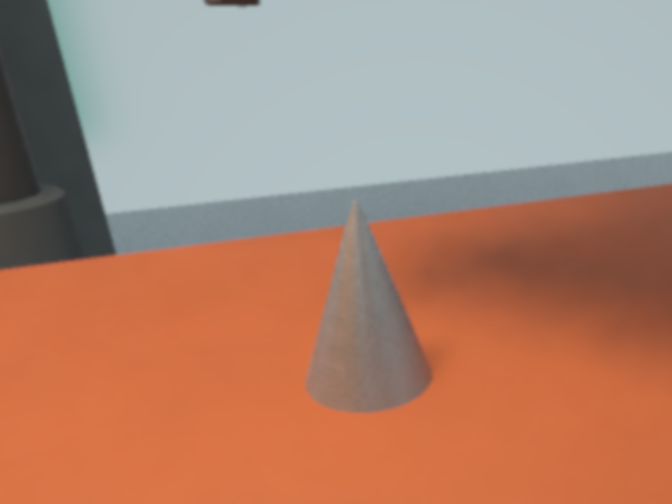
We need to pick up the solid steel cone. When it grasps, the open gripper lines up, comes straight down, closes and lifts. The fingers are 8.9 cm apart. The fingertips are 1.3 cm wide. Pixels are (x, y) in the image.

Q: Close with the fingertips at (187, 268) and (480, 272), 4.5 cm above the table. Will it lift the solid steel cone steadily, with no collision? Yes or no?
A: No
